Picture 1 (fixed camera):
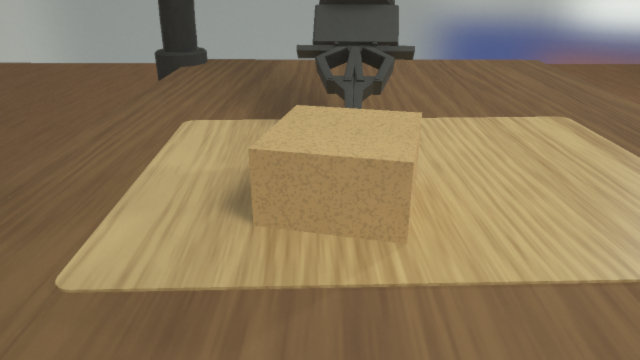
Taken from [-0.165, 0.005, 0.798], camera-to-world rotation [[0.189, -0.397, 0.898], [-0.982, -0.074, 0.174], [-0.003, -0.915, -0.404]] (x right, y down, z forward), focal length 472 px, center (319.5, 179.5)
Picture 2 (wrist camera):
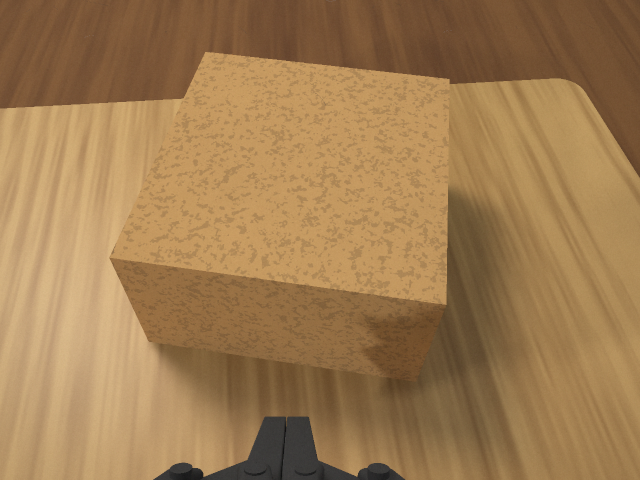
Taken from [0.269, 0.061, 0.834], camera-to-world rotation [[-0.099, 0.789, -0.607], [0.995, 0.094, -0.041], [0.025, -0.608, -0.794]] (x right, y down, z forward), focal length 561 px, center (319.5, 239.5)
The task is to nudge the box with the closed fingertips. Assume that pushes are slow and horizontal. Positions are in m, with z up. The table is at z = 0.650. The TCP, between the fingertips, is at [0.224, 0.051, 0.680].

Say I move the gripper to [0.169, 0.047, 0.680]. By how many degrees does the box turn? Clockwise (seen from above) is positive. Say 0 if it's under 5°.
0

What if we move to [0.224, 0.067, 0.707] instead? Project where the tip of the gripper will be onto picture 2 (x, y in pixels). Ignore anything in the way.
[353, 425]

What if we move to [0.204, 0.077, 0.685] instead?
[387, 383]

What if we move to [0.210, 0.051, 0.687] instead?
[292, 392]
